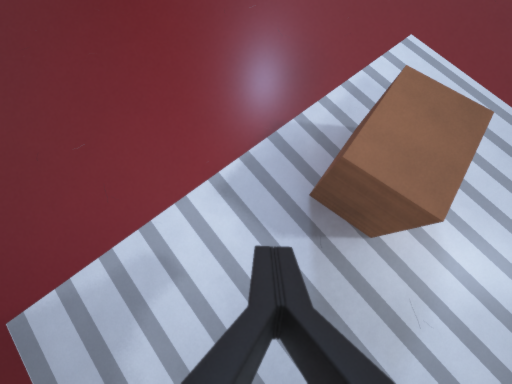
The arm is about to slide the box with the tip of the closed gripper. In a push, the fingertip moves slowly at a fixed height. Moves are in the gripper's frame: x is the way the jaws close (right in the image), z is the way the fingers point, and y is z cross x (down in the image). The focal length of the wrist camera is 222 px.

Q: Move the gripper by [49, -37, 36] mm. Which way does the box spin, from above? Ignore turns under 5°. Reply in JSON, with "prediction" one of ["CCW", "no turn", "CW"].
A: {"prediction": "CW"}

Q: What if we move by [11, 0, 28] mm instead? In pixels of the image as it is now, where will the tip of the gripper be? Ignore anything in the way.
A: [290, 223]

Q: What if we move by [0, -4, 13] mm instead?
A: [270, 233]

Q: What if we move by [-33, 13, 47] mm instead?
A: [211, 222]

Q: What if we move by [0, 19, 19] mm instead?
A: [266, 264]

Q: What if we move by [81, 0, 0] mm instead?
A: [470, 268]

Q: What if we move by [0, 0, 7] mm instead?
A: [270, 249]

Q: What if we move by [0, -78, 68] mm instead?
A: [274, 57]
